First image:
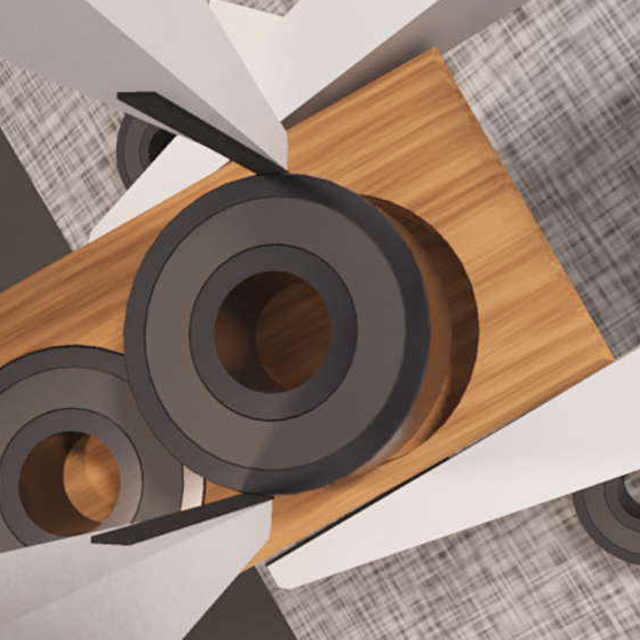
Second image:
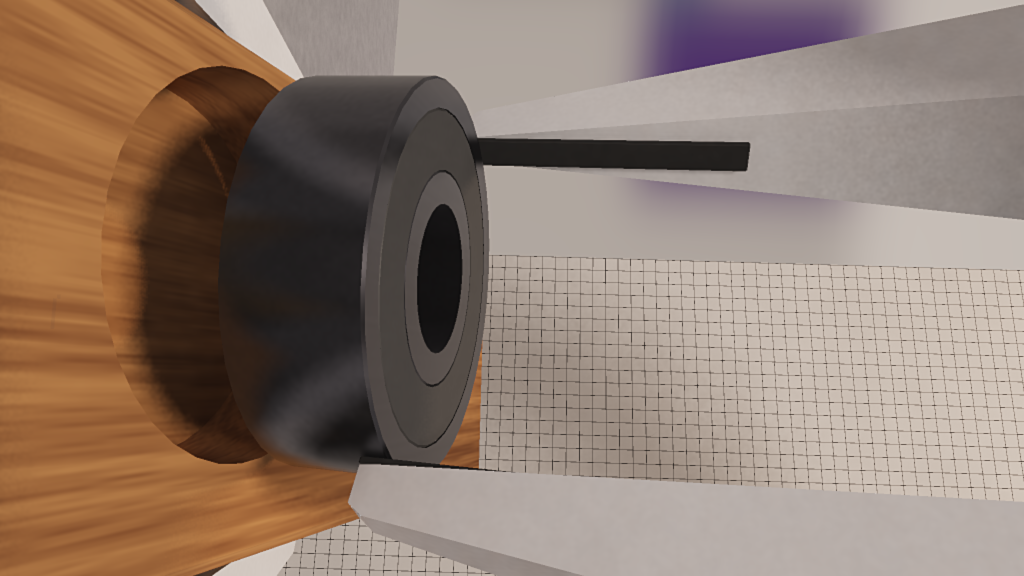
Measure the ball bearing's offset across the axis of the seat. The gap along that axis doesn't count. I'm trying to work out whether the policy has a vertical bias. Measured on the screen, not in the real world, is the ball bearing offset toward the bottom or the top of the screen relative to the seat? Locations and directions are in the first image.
Bottom
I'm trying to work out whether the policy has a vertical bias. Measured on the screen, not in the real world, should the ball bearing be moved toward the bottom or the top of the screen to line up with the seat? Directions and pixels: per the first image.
Top
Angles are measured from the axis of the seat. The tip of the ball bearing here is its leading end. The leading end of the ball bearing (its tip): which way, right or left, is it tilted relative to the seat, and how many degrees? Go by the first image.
Right, 6°
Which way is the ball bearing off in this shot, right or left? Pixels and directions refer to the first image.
It's off to the left.
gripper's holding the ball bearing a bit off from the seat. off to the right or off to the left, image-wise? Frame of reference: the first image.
to the left
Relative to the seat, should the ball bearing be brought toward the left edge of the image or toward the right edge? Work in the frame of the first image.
It should be brought toward the right edge.
